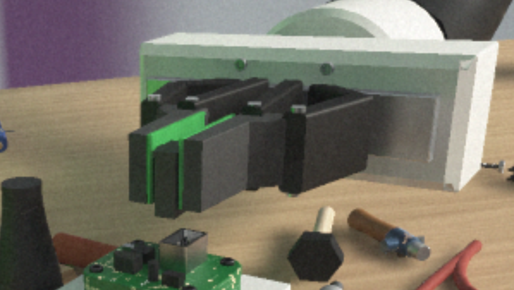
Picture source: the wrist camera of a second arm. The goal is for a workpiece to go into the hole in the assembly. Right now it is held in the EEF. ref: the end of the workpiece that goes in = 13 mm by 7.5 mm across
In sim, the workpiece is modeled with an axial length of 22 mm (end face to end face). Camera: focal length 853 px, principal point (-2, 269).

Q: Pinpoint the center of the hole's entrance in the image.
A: (183, 237)
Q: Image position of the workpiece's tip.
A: (172, 212)
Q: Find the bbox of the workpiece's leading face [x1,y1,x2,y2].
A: [153, 204, 191, 219]
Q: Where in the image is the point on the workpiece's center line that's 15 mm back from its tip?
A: (173, 168)
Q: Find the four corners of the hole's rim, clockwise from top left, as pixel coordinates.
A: (163, 241), (182, 229), (203, 233), (184, 245)
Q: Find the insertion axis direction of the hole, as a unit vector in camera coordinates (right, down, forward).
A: [0.07, 0.92, 0.38]
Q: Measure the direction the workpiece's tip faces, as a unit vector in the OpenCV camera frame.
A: [0.07, 0.92, 0.38]
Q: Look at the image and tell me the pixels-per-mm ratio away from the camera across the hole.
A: 1.0
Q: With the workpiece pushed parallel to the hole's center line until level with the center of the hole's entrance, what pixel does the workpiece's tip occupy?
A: (172, 244)
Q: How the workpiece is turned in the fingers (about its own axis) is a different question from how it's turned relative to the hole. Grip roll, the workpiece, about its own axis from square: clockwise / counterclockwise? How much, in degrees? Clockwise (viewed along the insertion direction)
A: counterclockwise, 5 degrees
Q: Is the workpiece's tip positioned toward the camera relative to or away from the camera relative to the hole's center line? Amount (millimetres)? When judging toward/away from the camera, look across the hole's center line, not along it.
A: toward, 6.9 mm
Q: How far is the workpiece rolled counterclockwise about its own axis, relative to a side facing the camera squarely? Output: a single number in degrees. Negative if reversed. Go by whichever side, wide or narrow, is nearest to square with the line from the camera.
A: -23
